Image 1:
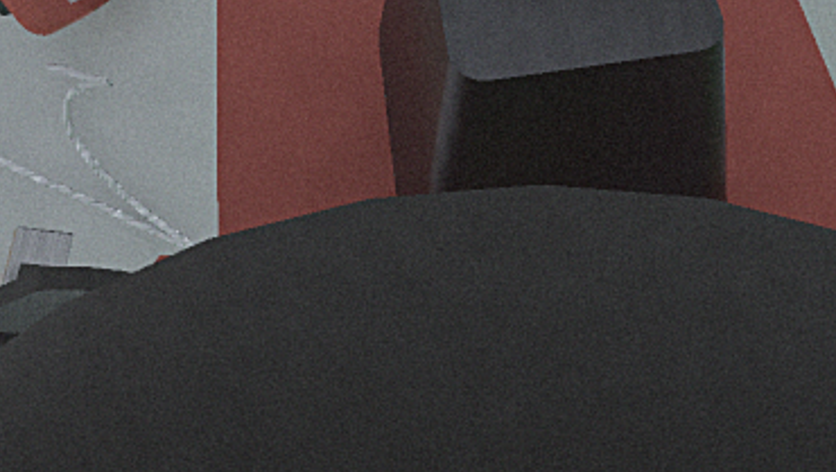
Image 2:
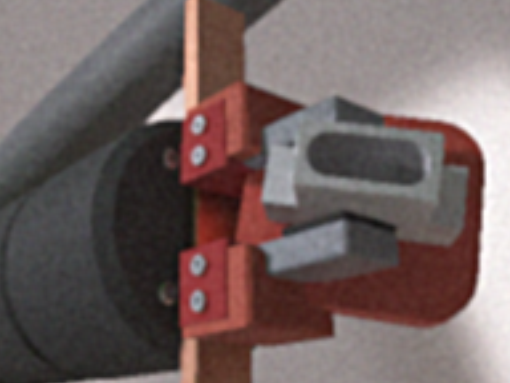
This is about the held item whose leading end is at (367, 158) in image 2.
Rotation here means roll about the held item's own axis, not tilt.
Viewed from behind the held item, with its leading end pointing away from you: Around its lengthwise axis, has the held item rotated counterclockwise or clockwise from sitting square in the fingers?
Counterclockwise

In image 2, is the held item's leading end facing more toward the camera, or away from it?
Toward
